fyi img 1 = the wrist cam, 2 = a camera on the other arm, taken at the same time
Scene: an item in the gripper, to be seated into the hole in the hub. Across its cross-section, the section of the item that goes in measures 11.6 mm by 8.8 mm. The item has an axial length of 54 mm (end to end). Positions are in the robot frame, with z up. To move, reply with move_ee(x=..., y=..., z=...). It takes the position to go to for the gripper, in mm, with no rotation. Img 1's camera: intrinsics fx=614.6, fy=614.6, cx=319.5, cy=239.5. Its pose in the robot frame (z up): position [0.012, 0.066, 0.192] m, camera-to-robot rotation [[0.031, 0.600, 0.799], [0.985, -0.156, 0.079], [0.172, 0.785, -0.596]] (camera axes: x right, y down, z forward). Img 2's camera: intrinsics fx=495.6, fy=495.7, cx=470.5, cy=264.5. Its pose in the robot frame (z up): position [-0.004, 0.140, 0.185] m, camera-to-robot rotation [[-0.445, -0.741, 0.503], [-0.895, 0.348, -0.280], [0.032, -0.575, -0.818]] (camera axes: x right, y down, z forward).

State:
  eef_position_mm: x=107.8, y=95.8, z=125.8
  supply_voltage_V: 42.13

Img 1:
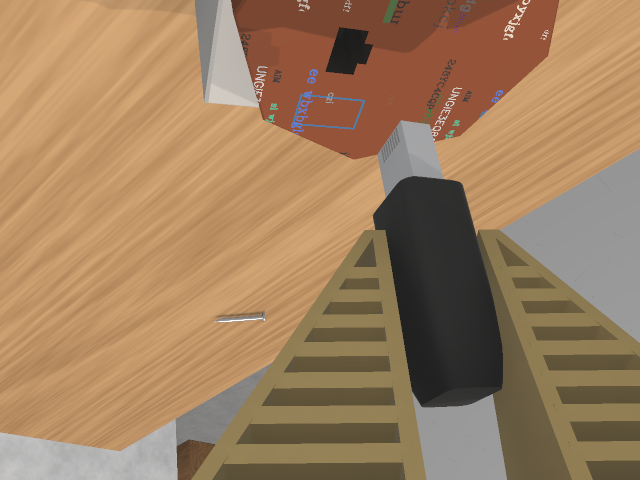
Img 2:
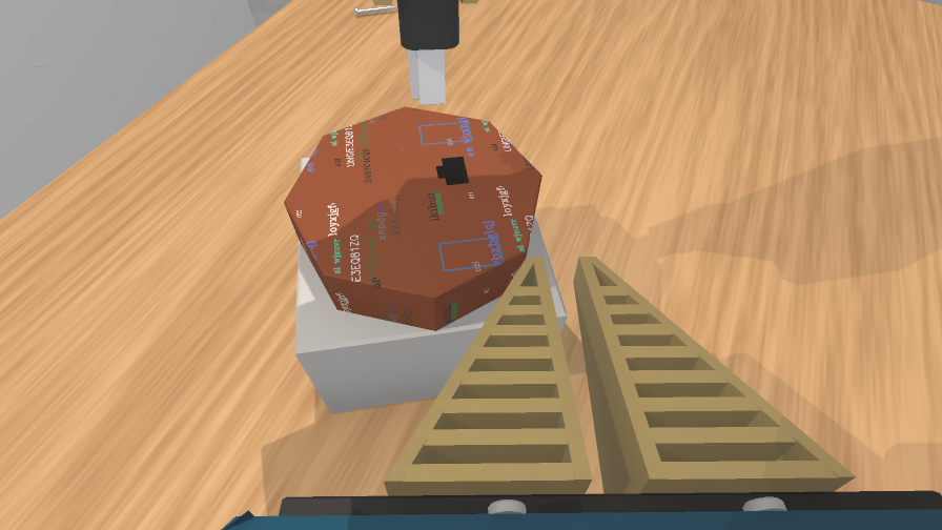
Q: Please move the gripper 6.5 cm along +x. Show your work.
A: Now at x=107.8, y=95.8, z=125.8
Move by x=65.0, y=0.0, z=0.0
x: 107.8 + 65.0 = 172.8
y: 95.8 + 0.0 = 95.8
z: 125.8 + 0.0 = 125.8
Answer: move_ee(x=172.8, y=95.8, z=125.8)
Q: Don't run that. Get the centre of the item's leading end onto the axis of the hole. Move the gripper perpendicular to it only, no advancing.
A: move_ee(x=105.6, y=89.6, z=125.8)
